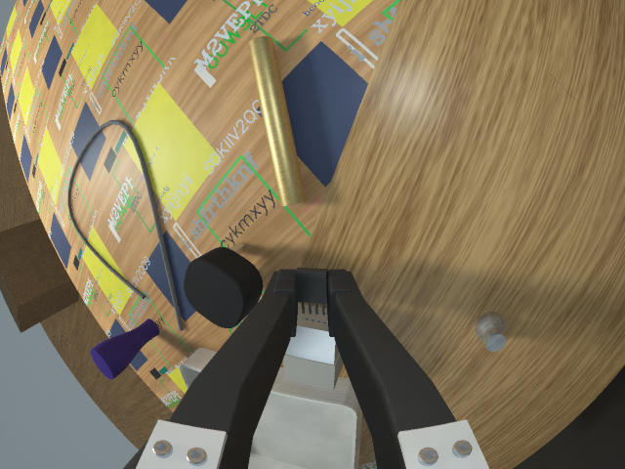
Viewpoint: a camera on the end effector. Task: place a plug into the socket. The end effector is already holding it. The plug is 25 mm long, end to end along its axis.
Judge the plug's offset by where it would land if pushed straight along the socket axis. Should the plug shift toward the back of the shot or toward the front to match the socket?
Toward the back
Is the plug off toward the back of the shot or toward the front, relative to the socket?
Toward the front
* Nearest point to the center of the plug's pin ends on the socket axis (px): [315, 309]
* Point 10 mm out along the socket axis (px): [315, 304]
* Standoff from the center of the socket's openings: 7.1 mm
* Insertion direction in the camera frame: [0.00, 0.96, 0.29]
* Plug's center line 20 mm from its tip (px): [311, 279]
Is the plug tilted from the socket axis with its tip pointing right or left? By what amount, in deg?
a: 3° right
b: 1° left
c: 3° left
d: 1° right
a
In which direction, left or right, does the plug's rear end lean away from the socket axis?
Left
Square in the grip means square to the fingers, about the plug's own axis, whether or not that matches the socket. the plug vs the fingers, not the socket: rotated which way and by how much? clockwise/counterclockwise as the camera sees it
clockwise, 12°
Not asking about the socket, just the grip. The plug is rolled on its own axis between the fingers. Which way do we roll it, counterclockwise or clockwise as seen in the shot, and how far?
Counterclockwise, 12°
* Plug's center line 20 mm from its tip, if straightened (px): [313, 278]
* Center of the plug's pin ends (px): [313, 313]
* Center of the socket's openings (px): [315, 320]
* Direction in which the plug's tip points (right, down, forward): [0.04, 0.95, 0.31]
